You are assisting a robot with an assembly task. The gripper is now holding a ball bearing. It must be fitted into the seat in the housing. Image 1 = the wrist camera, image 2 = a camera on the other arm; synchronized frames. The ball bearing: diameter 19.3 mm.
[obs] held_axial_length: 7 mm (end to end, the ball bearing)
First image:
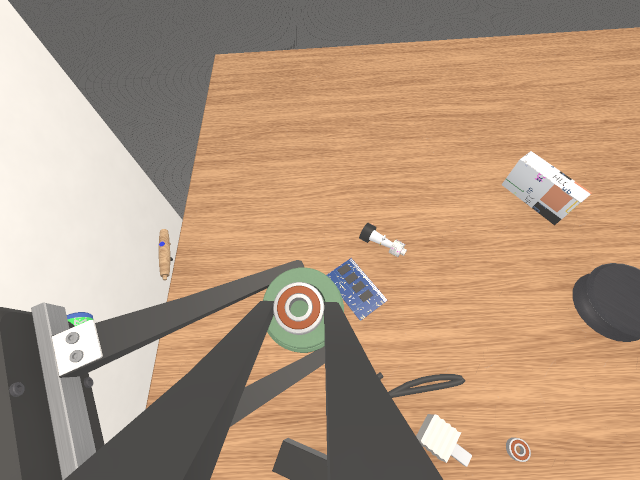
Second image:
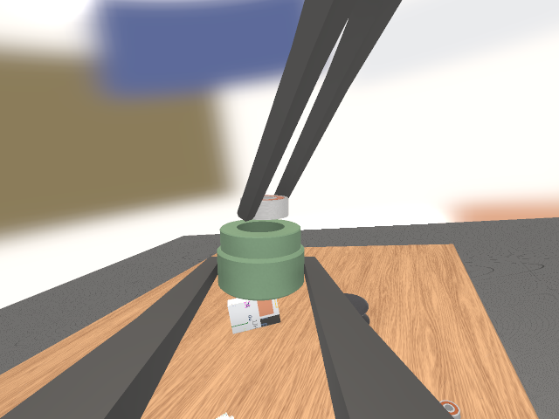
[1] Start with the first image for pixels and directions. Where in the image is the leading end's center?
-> [299, 309]
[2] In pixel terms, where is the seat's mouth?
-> [302, 306]
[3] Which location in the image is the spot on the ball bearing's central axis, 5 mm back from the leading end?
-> [299, 307]
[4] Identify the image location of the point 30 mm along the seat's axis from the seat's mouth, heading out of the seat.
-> [297, 292]
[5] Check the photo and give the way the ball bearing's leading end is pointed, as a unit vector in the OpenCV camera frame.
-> [-0.01, 0.34, 0.94]
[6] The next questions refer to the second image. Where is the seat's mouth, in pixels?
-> [260, 226]
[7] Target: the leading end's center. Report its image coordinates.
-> [264, 215]
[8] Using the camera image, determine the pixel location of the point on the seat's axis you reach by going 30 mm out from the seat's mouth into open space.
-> [259, 152]
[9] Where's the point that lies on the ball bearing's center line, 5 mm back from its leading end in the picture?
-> [264, 202]
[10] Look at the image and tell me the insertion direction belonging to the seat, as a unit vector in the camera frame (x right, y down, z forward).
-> [0.00, 0.99, 0.17]
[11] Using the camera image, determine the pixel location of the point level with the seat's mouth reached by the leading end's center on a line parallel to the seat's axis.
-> [264, 227]
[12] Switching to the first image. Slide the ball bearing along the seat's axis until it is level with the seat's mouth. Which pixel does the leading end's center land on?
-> [300, 311]
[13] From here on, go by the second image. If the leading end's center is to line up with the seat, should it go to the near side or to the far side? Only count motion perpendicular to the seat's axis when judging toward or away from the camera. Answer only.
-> Far side
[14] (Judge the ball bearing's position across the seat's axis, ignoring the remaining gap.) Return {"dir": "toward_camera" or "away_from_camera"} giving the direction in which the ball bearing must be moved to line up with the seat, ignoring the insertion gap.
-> {"dir": "away_from_camera"}
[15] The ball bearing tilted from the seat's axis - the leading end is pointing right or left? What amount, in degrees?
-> 0°
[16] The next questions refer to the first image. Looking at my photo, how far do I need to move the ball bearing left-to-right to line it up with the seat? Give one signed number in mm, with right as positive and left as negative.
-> +0.6 mm
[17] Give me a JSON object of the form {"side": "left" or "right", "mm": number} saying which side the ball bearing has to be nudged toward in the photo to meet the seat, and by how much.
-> {"side": "right", "mm": 0.6}
